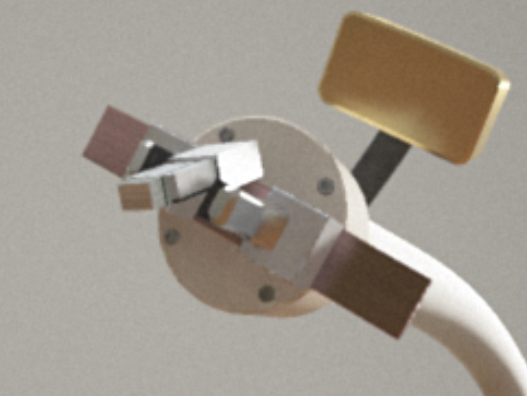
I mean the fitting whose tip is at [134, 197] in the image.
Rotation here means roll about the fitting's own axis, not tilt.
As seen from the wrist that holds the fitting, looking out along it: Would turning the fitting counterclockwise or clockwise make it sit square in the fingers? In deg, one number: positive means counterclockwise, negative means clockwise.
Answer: 30

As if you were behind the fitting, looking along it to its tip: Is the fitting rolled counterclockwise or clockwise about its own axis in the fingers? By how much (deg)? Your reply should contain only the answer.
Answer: 30° clockwise

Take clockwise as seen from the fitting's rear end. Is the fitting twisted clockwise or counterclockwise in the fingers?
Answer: Clockwise

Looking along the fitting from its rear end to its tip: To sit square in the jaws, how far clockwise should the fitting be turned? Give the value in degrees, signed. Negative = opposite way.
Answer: -30
